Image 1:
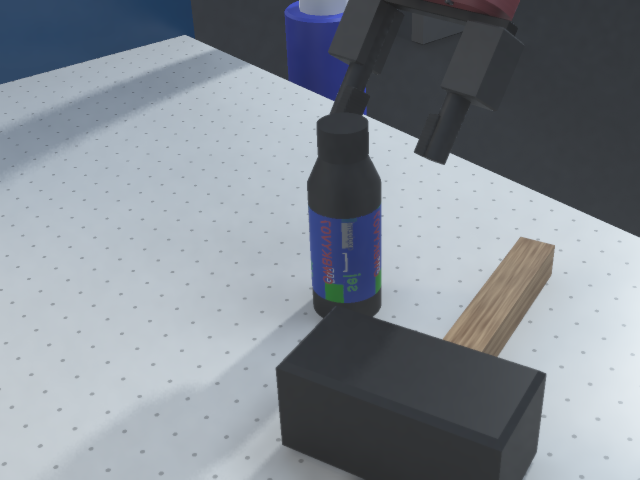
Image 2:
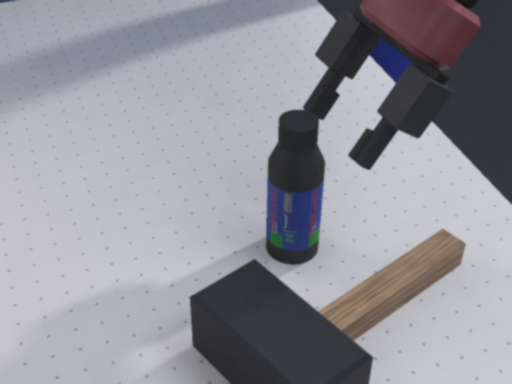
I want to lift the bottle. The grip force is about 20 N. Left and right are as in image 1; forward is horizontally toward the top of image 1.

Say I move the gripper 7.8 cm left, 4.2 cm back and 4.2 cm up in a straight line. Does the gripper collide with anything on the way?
No
